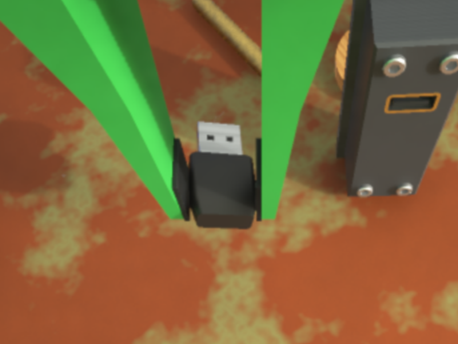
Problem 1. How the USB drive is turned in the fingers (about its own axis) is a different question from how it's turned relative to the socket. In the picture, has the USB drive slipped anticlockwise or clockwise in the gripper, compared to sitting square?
clockwise
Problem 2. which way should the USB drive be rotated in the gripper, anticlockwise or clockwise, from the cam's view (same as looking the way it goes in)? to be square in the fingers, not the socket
anticlockwise
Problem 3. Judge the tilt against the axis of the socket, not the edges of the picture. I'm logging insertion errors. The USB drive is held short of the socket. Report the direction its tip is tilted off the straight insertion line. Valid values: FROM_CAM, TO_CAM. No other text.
FROM_CAM
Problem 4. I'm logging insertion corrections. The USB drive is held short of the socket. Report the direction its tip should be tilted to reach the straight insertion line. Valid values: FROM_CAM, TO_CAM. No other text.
TO_CAM
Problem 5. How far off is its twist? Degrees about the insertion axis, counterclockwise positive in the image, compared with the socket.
-16.3
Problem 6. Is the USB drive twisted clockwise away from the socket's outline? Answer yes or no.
Yes
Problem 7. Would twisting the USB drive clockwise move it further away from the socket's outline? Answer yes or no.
Yes
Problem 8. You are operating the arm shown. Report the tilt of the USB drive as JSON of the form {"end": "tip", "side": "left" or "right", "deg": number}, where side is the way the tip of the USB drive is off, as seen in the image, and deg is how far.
{"end": "tip", "side": "left", "deg": 6.5}
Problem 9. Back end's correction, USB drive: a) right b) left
b
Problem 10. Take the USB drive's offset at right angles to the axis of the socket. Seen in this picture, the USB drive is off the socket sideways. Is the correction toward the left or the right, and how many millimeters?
Toward the right, 54.0 mm
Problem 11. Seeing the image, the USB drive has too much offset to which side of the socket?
The left
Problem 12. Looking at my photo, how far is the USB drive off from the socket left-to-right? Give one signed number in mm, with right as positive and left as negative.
-54.0 mm
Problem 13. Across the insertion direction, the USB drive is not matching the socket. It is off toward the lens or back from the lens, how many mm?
Back from the lens, 0.9 mm.
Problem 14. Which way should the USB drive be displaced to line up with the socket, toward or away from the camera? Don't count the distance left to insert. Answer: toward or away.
toward
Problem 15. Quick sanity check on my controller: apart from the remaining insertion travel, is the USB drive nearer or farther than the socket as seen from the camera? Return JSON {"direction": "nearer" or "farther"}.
{"direction": "farther"}
